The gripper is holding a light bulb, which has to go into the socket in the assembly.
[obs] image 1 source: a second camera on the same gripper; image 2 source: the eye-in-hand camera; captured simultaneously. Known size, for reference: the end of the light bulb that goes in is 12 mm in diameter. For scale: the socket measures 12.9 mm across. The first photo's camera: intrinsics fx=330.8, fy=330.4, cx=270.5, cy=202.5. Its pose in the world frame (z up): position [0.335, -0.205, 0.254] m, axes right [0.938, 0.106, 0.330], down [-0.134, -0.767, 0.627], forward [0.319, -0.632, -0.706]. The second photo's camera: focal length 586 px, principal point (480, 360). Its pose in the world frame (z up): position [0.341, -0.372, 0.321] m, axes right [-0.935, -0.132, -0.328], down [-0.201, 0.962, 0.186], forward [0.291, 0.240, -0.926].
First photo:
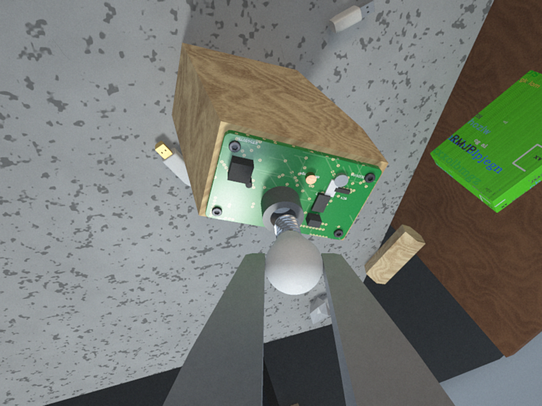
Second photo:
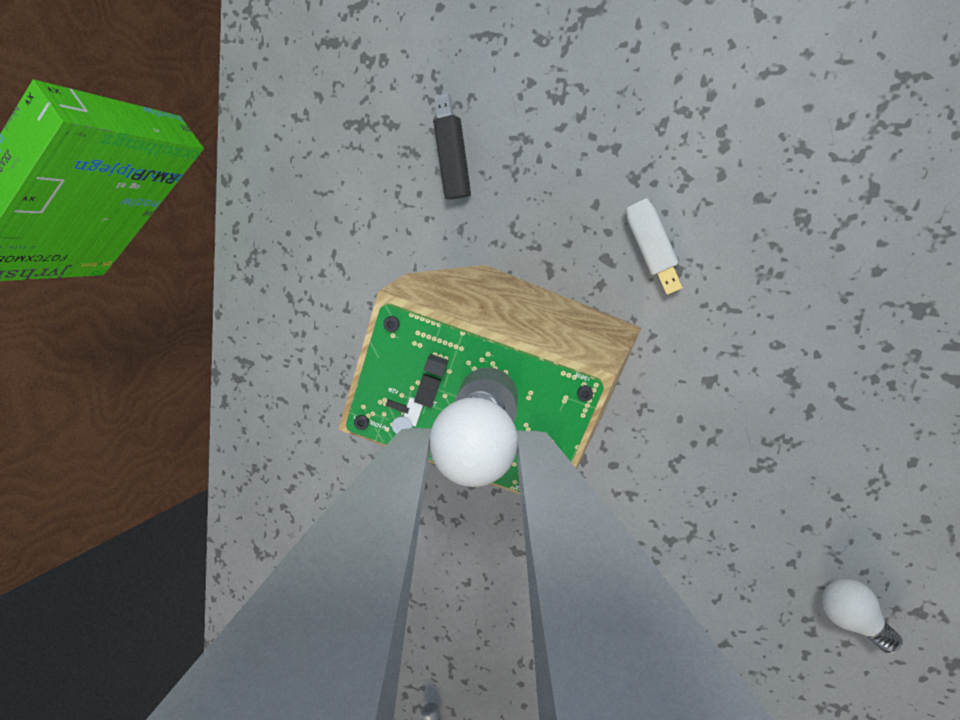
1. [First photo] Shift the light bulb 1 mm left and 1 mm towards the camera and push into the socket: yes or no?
Yes. It's already straight, so go ahead.
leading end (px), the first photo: (286, 223)
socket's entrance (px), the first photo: (283, 218)
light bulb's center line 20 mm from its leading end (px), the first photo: (291, 253)
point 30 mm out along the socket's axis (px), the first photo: (292, 264)
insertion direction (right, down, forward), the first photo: [-0.10, -0.60, 0.79]
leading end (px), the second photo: (480, 407)
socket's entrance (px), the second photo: (485, 409)
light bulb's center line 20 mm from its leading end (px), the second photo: (475, 432)
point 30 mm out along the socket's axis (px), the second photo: (475, 448)
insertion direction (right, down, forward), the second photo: [0.10, -0.28, 0.96]
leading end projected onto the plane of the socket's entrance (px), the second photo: (481, 405)
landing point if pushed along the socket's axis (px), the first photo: (285, 220)
